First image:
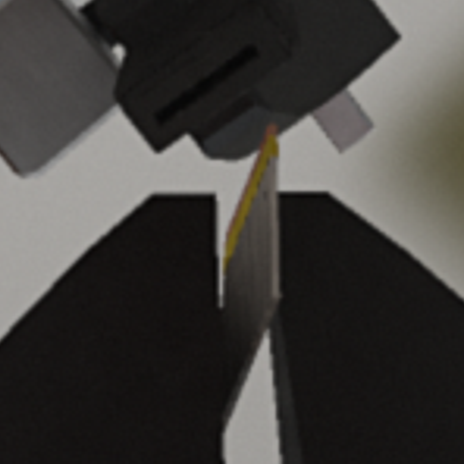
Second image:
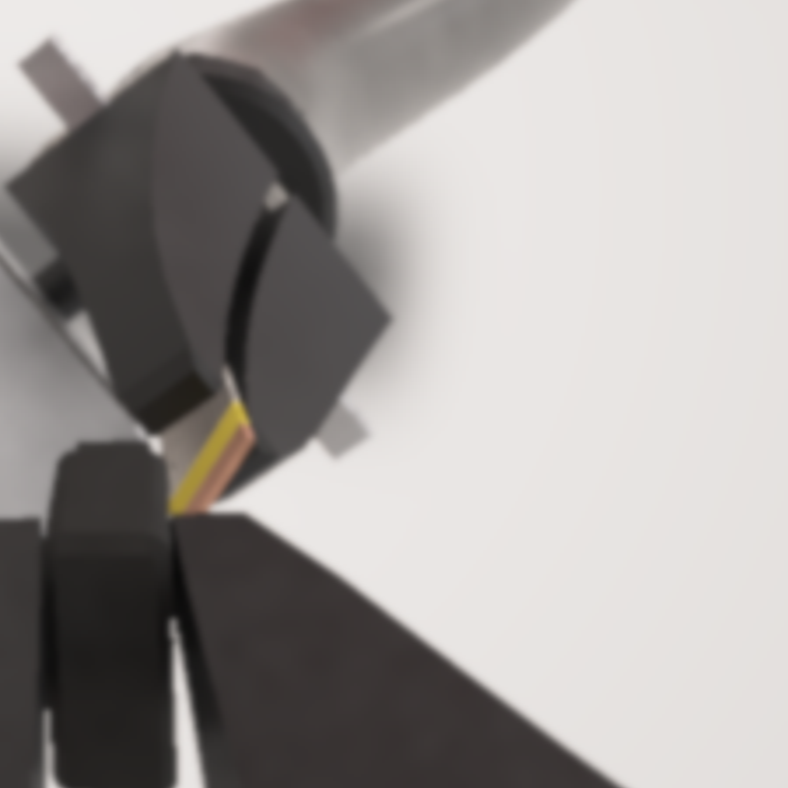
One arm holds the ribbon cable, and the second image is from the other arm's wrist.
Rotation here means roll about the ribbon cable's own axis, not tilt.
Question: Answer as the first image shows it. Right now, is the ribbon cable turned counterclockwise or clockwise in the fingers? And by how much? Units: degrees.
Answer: Clockwise, 22°
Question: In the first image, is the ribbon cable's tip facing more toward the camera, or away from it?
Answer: Away
